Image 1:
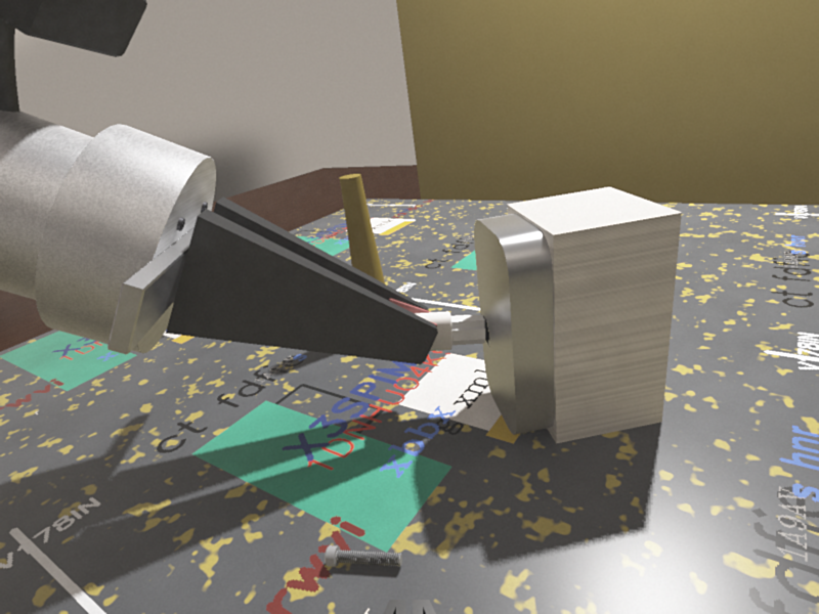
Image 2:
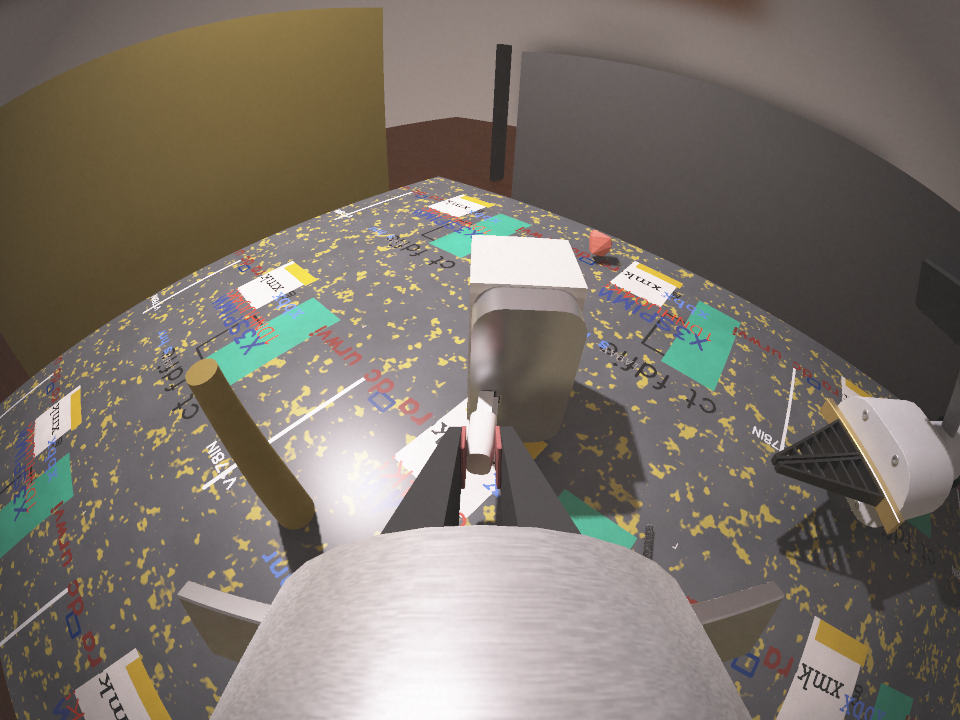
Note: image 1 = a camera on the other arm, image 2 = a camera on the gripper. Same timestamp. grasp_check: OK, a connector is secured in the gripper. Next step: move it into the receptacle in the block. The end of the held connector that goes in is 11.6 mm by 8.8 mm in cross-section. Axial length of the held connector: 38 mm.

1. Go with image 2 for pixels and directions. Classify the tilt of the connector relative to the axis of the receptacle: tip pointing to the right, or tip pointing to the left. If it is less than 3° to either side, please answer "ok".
Right

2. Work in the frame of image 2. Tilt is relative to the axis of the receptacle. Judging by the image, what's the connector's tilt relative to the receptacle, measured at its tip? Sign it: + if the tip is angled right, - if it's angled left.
5°

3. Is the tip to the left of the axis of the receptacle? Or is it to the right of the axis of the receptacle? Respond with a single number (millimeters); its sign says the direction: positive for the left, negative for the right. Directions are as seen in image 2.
+1

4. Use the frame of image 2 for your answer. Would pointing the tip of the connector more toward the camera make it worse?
No
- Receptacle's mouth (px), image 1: (486, 331)
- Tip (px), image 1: (483, 328)
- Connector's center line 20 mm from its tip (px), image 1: (439, 331)
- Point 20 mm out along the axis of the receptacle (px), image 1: (443, 339)
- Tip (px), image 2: (486, 399)
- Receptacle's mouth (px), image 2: (487, 399)
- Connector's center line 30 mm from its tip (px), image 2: (480, 449)
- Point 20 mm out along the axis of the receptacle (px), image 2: (488, 434)
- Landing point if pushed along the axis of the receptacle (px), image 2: (486, 398)
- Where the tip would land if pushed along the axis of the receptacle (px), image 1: (485, 328)
